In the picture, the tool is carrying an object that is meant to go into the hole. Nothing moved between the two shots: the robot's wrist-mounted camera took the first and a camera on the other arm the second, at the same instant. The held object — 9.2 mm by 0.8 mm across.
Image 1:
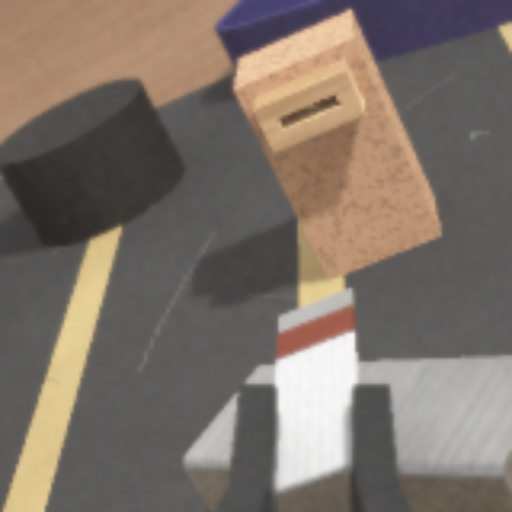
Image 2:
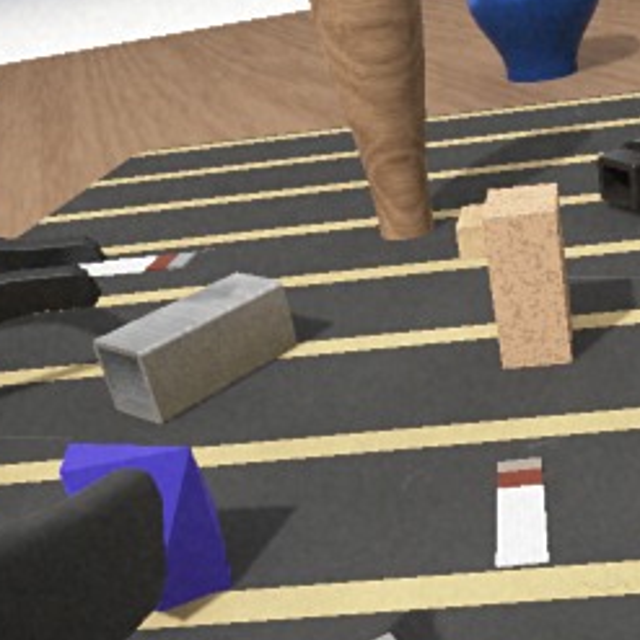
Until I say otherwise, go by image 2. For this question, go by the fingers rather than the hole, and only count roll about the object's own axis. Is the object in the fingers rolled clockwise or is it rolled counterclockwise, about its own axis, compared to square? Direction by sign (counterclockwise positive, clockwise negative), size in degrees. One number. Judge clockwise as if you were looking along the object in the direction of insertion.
24
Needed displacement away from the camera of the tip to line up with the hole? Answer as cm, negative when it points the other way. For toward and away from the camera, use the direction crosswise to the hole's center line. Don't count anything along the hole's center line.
0.18
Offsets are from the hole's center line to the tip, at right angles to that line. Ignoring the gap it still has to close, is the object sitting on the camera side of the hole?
Yes
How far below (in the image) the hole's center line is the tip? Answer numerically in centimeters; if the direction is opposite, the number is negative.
0.00
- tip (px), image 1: (316, 304)
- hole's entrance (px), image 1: (309, 112)
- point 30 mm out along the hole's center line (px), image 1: (307, 183)
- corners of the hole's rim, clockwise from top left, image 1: (278, 119), (335, 95), (340, 105), (283, 129)
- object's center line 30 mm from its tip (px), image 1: (313, 453)
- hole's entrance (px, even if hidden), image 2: (462, 232)
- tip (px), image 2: (189, 259)
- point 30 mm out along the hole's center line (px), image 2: (342, 244)
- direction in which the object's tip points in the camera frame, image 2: [0.99, -0.08, -0.12]
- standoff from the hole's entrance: 6.91 cm
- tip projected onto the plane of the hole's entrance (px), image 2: (461, 233)
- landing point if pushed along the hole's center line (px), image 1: (317, 105)
